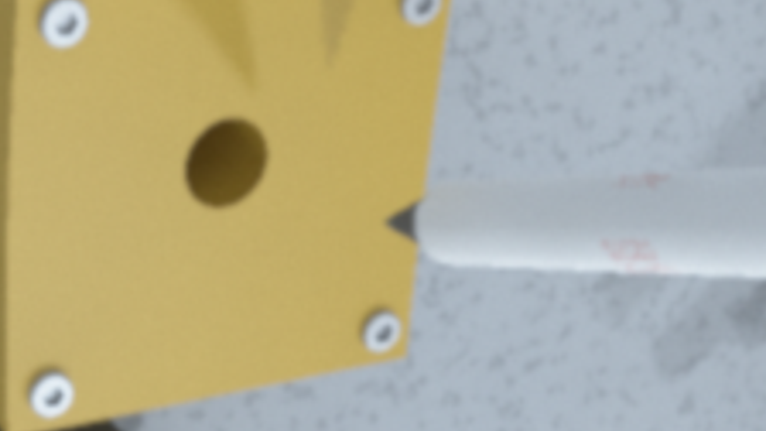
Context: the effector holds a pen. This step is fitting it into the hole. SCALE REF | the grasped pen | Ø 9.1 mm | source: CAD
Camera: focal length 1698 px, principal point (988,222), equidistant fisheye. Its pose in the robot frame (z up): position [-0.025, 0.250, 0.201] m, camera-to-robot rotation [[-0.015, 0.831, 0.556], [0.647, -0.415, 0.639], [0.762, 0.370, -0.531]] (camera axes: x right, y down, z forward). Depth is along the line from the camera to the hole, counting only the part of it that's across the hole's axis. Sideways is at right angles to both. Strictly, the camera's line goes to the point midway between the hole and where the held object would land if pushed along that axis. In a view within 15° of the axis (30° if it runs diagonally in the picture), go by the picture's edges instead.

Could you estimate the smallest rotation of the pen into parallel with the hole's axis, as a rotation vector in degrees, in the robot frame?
[2, 23, 0]
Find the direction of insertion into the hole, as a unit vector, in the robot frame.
[0.00, 0.00, -1.00]
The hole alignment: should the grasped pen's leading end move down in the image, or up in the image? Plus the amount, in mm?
down, 5.8 mm
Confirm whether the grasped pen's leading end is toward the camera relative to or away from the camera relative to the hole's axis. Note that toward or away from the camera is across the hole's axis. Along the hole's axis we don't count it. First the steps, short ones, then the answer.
Leading end at (387,222), hole at (226,163)
Gap along the axis ≈ 21.0 mm
Pushed straight in, it lands at (300,160)
Its miss has a component of 58.7 px away from the camera
Scale that way ≈ 6.45 px/mm
Offset = 58.7 / 6.45 = 9.1 mm
=> away
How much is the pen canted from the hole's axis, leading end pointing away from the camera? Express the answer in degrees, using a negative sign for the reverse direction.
+19
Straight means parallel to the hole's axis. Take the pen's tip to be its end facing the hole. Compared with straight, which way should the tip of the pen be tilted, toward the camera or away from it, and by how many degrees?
Toward the camera, 19°
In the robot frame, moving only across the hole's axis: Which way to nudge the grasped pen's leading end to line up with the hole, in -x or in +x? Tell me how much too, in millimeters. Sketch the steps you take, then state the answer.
Move down in the image ≈ 5.8 mm, along [0.56, -0.83, 0.00]
Move away from the camera ≈ -9.1 mm, along [0.83, 0.56, 0.00]
x: 5.8 × 0.56 + -9.1 × 0.83 = -4.3 mm
=> -x, 4.3 mm
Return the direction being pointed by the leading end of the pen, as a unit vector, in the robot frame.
[0.39, -0.03, -0.92]
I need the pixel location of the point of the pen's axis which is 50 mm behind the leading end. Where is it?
(624,222)
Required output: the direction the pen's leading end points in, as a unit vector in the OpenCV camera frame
[-0.72, 0.00, 0.69]
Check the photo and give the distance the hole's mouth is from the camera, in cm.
21.3 cm
